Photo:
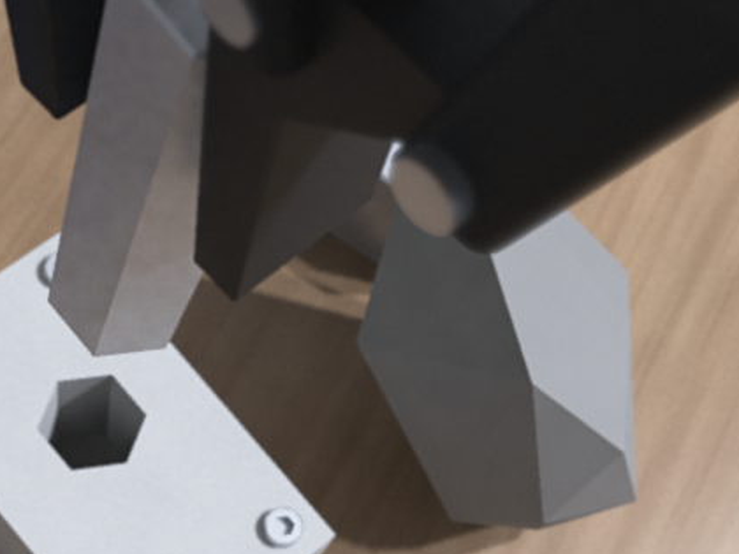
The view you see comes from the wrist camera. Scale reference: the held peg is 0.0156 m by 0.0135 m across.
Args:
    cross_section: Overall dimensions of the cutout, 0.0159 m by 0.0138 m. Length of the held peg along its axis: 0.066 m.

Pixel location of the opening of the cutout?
(92, 421)
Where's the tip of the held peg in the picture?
(119, 294)
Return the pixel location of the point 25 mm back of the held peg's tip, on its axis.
(149, 205)
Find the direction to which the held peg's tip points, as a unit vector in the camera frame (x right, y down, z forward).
[-0.24, 0.22, 0.95]
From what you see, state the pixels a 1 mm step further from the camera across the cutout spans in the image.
6.6
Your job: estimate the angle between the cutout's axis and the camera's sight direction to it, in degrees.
19.2°
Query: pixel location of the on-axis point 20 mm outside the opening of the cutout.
(95, 371)
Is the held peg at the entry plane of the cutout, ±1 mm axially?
No
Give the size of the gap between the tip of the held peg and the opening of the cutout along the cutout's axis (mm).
53 mm
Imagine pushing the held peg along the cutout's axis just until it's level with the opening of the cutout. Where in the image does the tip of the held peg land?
(103, 447)
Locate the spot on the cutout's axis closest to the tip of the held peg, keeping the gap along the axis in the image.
(103, 261)
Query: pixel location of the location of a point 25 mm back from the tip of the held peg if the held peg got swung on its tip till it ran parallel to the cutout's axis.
(130, 182)
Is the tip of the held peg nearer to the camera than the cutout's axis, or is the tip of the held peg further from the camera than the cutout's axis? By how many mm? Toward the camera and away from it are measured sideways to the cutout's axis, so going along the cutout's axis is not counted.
Nearer, 4 mm
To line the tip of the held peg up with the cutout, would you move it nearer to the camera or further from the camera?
Further
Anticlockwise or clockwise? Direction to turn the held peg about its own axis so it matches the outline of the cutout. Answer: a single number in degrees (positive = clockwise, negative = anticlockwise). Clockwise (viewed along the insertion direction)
1.1
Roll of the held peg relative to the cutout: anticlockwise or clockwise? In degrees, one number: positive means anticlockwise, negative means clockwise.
1.1
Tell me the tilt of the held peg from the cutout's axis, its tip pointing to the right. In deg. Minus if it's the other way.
-4.4
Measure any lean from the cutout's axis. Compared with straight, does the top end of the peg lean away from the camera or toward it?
toward
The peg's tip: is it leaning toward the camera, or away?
away
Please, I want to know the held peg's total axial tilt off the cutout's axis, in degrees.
6.5°
